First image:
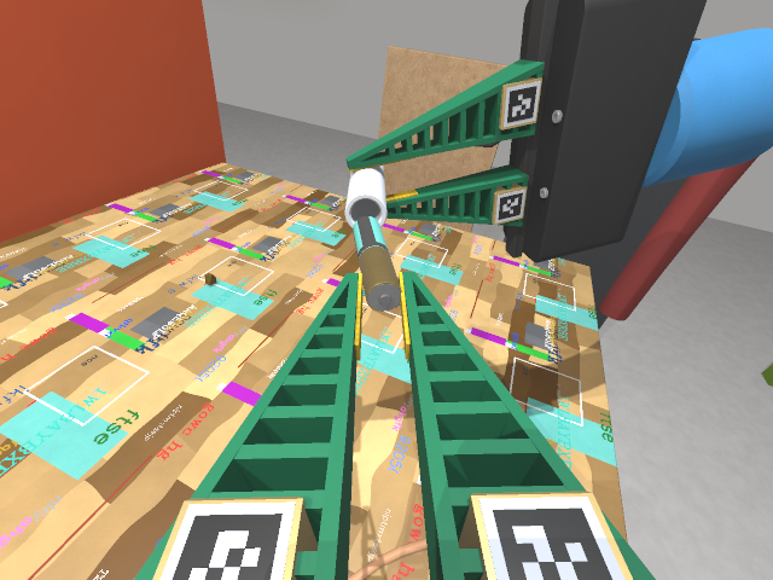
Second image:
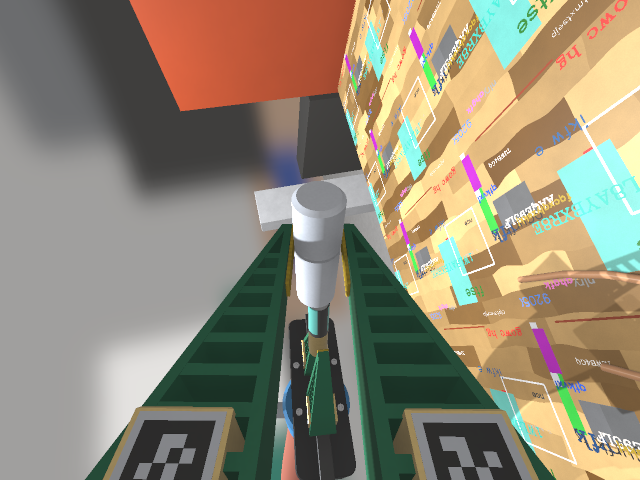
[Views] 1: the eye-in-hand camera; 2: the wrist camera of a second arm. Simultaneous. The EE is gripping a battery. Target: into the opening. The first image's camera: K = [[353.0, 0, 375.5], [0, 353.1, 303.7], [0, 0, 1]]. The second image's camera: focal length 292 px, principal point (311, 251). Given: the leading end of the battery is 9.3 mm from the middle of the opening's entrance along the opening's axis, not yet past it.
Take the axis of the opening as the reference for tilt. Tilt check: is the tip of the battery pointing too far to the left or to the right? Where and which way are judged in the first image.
left

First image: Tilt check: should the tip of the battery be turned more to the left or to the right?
right

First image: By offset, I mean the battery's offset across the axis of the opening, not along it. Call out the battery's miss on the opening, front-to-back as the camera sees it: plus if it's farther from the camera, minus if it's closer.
+1.5 mm

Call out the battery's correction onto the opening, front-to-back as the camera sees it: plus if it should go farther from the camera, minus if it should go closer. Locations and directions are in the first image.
-1.5 mm
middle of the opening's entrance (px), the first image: (365, 214)
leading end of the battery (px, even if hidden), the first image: (366, 228)
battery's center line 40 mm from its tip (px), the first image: (382, 289)
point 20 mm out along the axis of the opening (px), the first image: (364, 238)
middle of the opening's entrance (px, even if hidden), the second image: (315, 291)
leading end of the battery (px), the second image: (318, 302)
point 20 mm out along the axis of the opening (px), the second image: (315, 312)
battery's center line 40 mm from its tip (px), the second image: (318, 345)
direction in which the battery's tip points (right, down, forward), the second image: [-0.01, -0.73, -0.68]
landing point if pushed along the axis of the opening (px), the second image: (319, 291)
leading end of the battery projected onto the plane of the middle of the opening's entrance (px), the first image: (366, 218)
